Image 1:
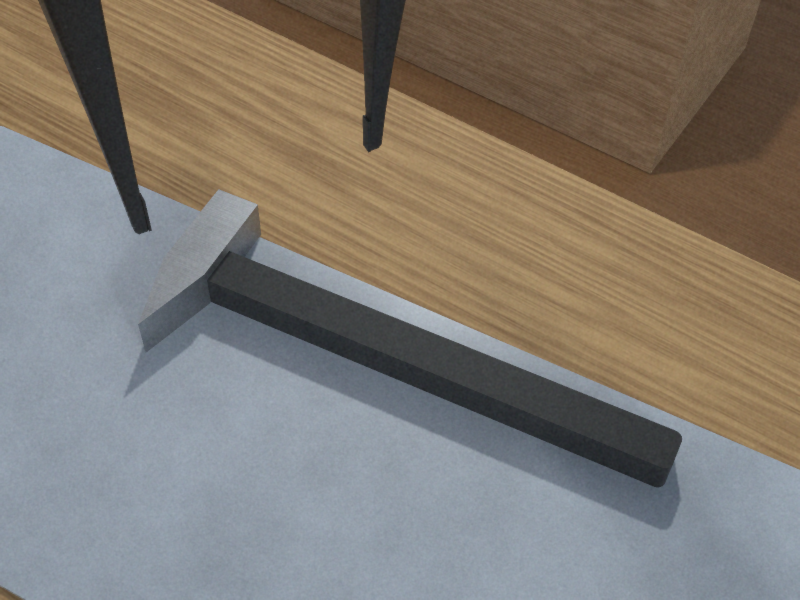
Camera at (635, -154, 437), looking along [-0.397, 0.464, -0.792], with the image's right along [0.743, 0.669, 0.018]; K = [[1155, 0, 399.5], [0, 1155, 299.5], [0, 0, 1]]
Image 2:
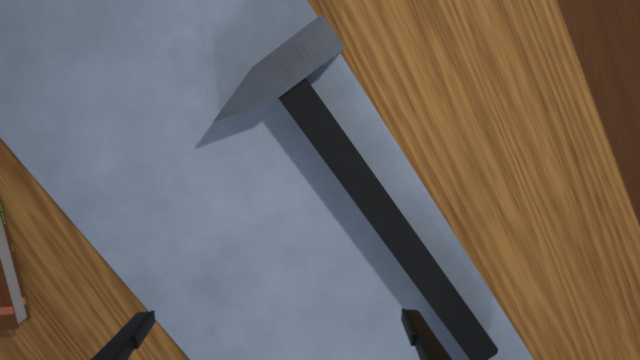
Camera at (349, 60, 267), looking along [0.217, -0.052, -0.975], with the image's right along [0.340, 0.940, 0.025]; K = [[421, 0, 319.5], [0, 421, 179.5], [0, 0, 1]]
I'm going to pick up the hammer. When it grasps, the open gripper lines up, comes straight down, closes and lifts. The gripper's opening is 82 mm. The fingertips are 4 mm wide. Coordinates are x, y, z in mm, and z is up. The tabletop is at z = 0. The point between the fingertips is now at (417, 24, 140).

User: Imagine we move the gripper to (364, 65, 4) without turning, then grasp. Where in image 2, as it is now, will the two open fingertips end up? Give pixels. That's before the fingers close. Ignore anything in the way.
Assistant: (258, 103) and (391, 104)

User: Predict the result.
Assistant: A finger hits the hammer on the way in.
